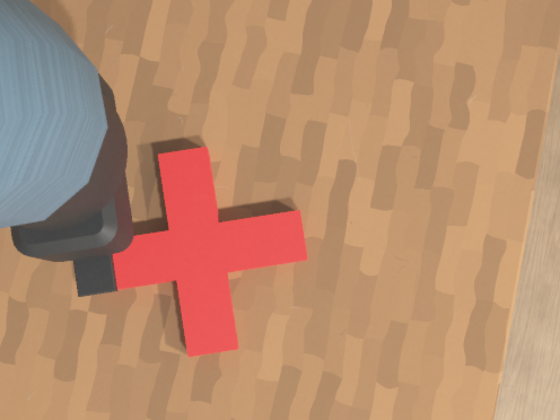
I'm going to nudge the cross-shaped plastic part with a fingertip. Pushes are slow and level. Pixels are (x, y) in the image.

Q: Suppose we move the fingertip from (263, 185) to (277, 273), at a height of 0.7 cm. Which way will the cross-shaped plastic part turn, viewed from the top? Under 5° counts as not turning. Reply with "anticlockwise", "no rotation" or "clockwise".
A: clockwise
